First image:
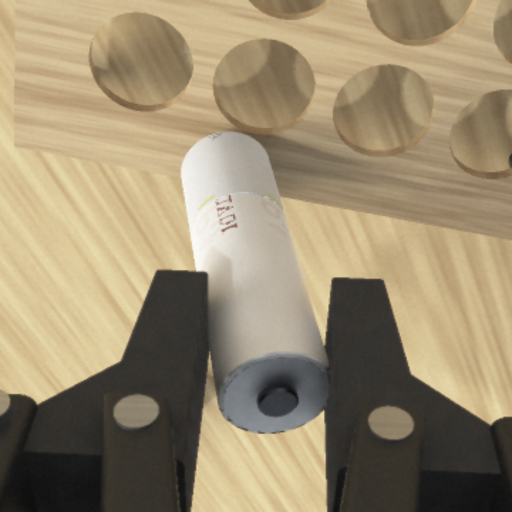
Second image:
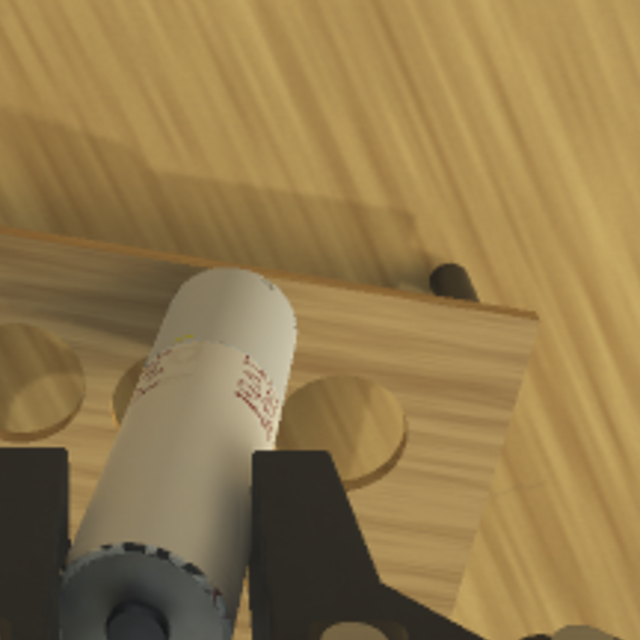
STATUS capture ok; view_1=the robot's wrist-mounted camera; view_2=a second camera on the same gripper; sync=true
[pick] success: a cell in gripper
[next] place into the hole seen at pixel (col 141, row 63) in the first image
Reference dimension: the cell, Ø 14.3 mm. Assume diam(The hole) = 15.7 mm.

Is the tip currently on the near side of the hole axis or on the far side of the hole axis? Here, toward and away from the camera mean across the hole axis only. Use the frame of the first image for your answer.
Far side

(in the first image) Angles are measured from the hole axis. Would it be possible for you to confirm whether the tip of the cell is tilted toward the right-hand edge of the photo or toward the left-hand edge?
It is tilted toward the left-hand edge.

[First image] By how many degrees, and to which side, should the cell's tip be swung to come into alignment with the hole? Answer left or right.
10.7 degrees, right

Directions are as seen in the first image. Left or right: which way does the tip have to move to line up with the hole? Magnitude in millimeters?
Left, 15.9 mm
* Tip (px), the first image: (225, 170)
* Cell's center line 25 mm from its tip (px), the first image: (247, 267)
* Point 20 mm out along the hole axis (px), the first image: (121, 130)
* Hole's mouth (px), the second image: (339, 434)
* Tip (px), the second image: (232, 325)
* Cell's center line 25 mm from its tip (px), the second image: (194, 448)
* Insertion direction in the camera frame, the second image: [0.02, -0.34, 0.94]
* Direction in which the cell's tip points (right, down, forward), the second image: [0.20, -0.32, 0.92]
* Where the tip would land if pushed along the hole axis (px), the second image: (231, 311)
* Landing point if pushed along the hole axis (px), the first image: (226, 160)
